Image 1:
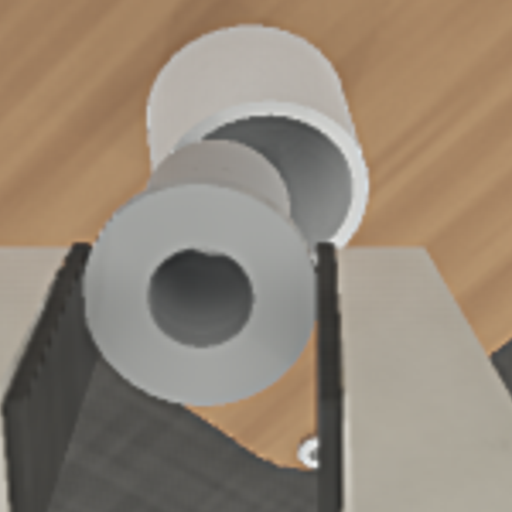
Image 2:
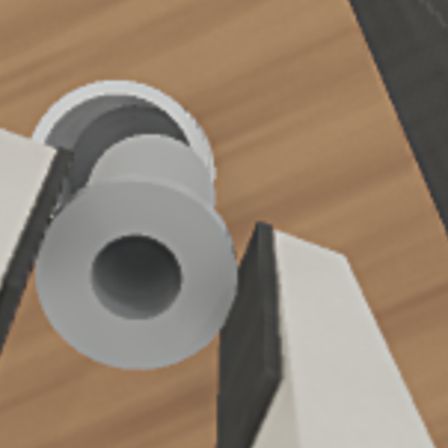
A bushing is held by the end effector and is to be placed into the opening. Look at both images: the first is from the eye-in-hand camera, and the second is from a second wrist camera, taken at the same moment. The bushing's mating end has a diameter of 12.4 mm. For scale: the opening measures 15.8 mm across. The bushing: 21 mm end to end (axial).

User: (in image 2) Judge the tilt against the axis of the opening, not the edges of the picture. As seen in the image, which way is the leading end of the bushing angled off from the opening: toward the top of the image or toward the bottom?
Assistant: top
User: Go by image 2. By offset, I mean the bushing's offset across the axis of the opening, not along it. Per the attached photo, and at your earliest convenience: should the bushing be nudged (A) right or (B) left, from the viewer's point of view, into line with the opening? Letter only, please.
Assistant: B
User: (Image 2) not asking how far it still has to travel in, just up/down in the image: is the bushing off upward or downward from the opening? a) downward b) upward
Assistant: a
